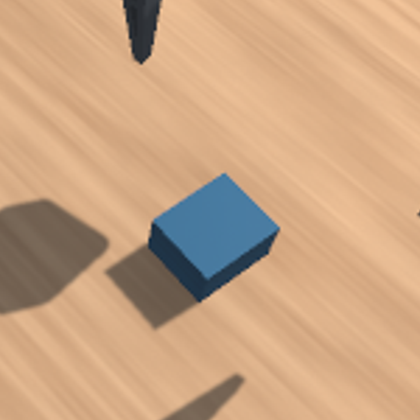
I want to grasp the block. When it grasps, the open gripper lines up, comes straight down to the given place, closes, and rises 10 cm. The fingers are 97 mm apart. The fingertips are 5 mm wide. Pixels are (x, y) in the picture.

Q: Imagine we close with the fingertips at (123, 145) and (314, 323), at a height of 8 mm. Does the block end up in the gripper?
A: Yes
